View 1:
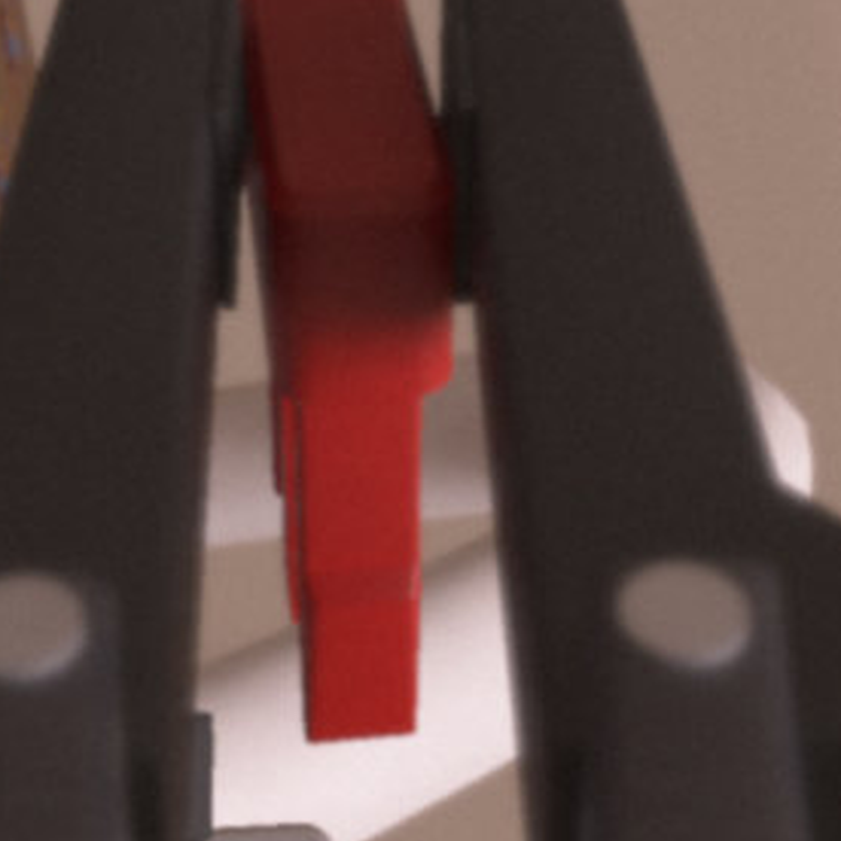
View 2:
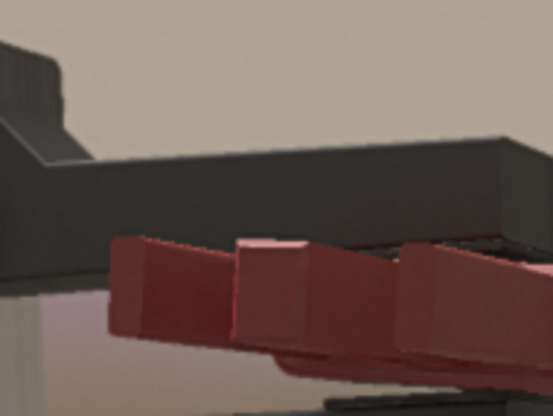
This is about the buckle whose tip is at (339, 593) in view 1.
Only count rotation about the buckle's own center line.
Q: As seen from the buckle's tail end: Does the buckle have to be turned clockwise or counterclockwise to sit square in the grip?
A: Clockwise

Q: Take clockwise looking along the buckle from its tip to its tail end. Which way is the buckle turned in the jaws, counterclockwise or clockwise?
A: Clockwise
